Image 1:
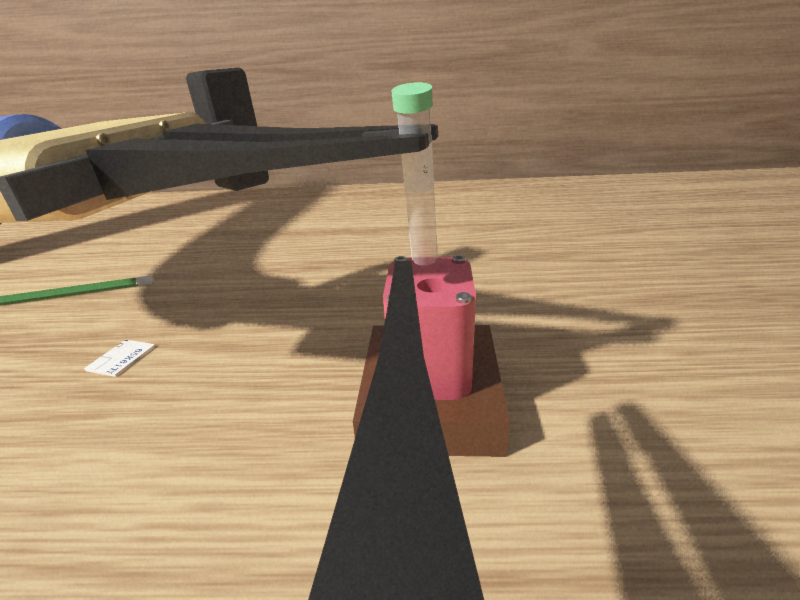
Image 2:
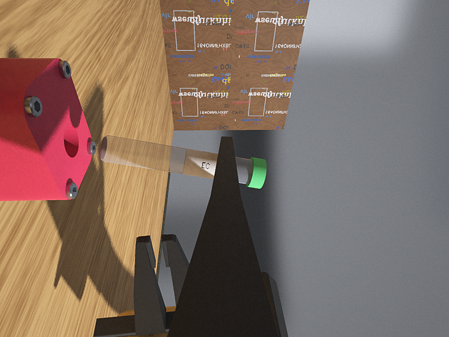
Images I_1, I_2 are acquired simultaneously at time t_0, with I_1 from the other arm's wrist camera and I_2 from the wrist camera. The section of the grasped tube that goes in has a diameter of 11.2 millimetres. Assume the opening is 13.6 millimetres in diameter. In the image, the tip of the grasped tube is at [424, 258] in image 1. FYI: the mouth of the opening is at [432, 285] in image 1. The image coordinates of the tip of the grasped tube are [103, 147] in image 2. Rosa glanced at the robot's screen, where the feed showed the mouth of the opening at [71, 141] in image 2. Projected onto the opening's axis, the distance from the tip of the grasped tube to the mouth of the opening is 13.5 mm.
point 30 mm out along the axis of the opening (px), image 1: [431, 220]
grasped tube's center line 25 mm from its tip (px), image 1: [420, 206]
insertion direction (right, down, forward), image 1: [0.04, 0.87, 0.49]
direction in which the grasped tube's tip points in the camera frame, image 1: [0.10, 0.76, 0.64]
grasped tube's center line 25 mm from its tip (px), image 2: [164, 157]
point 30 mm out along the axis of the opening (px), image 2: [144, 140]
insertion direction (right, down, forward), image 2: [-1.00, 0.02, -0.05]
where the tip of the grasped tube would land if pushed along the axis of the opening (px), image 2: [70, 148]
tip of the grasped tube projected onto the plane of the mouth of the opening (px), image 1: [425, 286]
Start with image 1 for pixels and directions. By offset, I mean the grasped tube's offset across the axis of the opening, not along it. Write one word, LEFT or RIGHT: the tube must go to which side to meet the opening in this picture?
RIGHT
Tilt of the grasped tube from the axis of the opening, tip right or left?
right
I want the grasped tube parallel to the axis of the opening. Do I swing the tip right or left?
left
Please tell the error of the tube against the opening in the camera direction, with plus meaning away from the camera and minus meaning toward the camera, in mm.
-1 mm
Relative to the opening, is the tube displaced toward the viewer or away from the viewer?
Toward the viewer
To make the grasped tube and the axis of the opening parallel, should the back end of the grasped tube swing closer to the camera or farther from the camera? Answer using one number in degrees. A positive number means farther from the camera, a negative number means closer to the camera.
11.2
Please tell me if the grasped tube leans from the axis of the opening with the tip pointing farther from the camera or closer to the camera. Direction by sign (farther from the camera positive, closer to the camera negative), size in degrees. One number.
11.2
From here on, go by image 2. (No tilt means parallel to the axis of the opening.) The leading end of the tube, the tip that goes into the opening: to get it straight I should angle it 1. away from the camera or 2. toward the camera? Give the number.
1
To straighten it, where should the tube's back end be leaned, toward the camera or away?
It should be leaned toward the camera.
